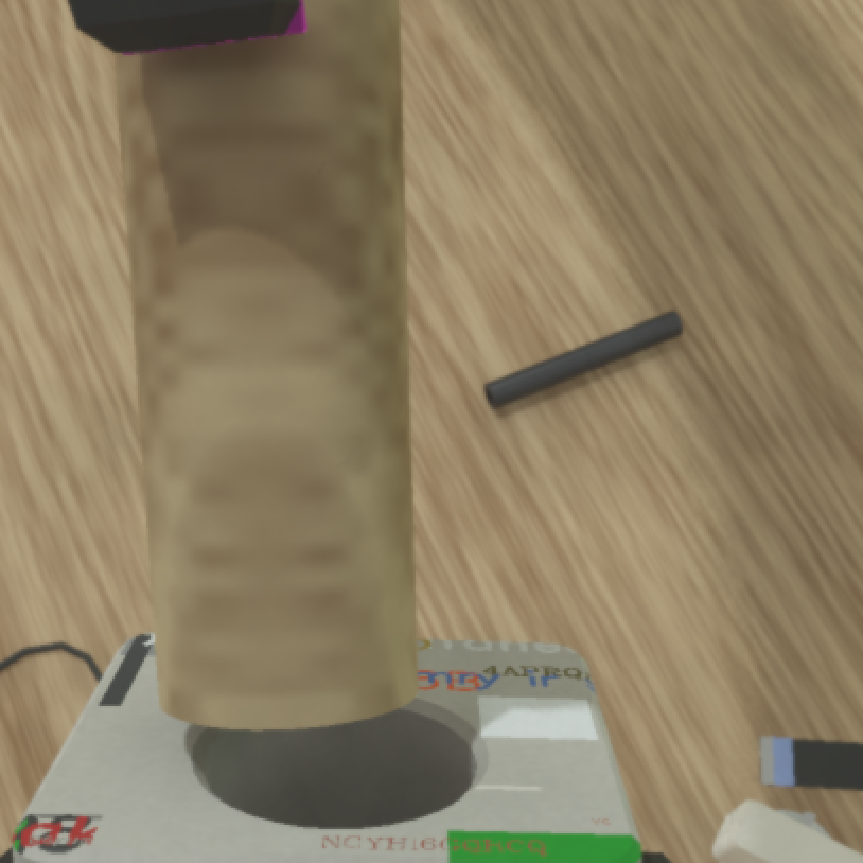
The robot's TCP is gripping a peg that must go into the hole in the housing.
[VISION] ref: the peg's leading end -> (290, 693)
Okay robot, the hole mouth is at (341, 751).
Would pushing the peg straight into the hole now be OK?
Not yet. Swing the peg's back end 2° right and 11° to the near side, pivoting on its leading end. Move the peg 4.4 mm right and 1.2 mm to the near side. Then push it straight in.
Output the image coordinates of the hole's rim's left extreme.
(203, 752)
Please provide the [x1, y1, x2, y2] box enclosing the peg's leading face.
[159, 664, 416, 729]
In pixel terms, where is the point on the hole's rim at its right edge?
(476, 749)
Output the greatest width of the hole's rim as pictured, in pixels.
273
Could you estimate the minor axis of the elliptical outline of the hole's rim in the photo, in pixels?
129
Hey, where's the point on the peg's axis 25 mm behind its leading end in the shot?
(276, 395)
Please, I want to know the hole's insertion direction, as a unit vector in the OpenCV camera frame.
[-0.05, 0.93, 0.38]
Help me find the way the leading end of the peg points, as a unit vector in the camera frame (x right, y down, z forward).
[0.02, 0.98, 0.20]
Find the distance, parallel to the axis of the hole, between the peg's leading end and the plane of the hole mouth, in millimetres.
4.9 mm
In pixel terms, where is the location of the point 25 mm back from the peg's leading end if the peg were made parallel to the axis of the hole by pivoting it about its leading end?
(288, 402)
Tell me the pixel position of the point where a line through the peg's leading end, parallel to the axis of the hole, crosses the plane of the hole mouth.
(290, 745)
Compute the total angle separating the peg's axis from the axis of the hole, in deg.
11
